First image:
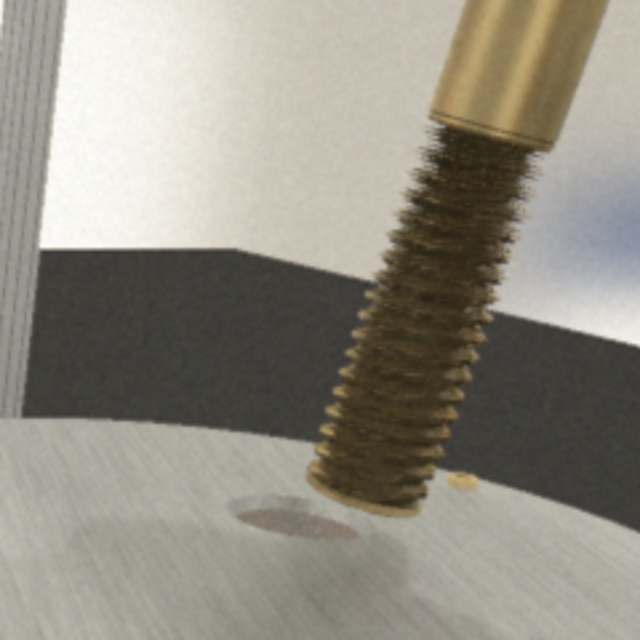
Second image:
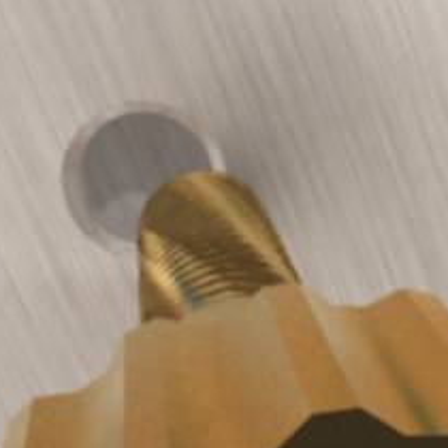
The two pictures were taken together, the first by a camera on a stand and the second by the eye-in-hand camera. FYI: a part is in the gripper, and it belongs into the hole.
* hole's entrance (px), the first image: (299, 516)
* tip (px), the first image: (361, 496)
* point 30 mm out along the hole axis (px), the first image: (330, 340)
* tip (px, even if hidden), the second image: (203, 233)
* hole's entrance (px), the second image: (144, 182)
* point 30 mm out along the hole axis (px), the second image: (113, 234)
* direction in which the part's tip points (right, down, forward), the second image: [-0.19, -0.27, 0.94]
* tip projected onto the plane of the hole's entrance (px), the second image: (206, 222)
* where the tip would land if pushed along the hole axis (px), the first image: (354, 536)

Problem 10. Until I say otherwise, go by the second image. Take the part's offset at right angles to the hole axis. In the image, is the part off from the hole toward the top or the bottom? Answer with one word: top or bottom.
bottom

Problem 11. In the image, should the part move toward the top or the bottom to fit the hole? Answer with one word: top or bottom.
top

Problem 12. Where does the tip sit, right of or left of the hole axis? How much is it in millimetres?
right, 9.3 mm

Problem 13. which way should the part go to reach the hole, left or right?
left

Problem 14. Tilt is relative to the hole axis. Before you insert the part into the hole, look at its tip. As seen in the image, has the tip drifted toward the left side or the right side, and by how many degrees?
The left side, 8 degrees

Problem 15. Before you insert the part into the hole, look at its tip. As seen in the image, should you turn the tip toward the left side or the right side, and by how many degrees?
The right side, 8 degrees

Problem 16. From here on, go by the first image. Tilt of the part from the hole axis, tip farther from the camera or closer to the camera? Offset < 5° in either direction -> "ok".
ok

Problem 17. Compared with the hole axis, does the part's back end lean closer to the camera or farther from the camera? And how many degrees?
0°

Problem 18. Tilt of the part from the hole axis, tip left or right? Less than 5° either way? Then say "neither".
left

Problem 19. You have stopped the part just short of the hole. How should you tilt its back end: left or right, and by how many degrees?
Left, 8°
